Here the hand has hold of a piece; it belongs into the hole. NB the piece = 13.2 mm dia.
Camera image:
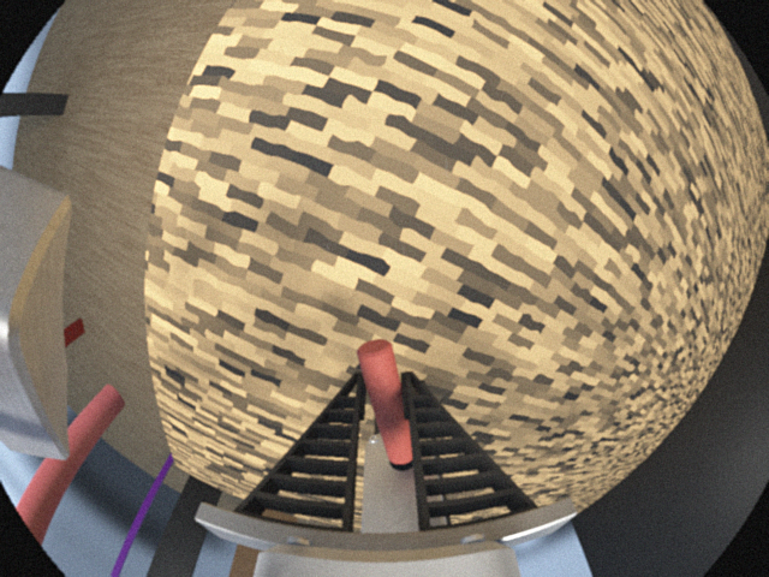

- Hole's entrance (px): (403, 459)
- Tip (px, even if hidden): (402, 454)
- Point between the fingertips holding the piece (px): (383, 375)
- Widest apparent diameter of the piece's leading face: 24 px
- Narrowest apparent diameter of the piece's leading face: 17 px
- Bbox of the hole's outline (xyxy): [389, 447, 417, 471]
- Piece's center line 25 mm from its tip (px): (391, 417)
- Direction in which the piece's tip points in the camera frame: [0.20, 0.95, 0.22]
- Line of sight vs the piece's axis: 42°
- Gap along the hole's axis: 5.9 mm
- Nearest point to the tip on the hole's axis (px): (400, 453)
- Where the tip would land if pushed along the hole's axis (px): (404, 460)
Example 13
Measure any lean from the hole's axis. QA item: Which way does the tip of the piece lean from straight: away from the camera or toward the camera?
The tip leans 8° toward the camera.
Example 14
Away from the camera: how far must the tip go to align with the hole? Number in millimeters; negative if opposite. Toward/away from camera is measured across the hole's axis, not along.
1.2
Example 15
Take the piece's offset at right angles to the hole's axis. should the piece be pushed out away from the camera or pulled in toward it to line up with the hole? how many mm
pushed out away from the camera, 1.2 mm
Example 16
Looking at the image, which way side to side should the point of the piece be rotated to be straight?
Right
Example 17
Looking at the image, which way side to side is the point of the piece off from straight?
Left
